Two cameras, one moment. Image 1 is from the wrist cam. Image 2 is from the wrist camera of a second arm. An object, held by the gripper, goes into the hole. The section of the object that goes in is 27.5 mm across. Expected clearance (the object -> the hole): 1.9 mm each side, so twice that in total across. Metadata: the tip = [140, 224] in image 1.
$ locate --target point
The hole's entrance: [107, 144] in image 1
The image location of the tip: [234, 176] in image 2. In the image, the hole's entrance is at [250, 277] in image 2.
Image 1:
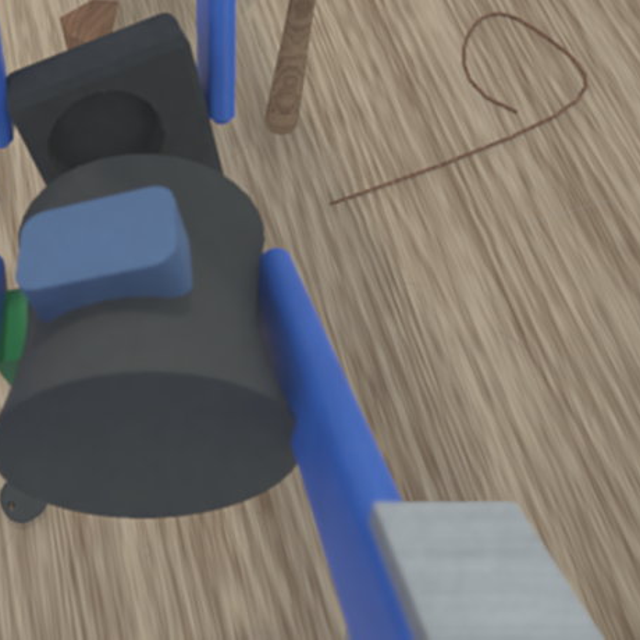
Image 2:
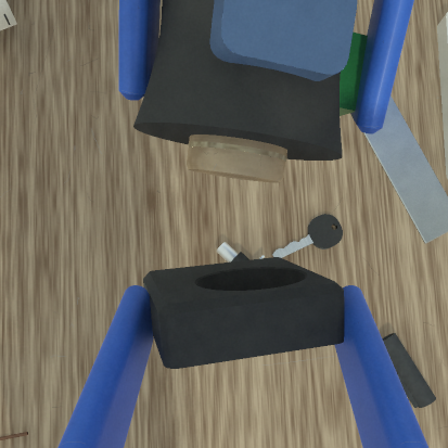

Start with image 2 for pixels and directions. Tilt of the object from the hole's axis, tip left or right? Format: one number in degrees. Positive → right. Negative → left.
-12

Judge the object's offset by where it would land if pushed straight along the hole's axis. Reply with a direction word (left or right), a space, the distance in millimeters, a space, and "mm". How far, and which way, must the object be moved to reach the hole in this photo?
right 2.8 mm

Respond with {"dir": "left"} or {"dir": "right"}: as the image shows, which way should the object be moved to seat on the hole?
{"dir": "right"}

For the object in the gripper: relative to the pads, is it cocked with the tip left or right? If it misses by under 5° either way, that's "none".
none

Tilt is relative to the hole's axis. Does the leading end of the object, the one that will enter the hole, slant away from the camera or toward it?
toward

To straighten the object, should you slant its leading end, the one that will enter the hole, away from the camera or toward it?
away

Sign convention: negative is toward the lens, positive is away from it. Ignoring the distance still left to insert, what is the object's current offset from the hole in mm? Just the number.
4.9
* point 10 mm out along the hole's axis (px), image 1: [114, 166]
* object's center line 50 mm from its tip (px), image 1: [144, 402]
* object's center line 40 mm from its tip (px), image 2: [254, 25]
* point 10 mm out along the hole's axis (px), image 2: [248, 242]
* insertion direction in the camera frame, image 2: [0.07, 0.97, 0.24]
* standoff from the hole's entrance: 28.4 mm
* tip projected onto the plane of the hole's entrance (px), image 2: [241, 275]
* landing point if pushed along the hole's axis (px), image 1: [118, 158]
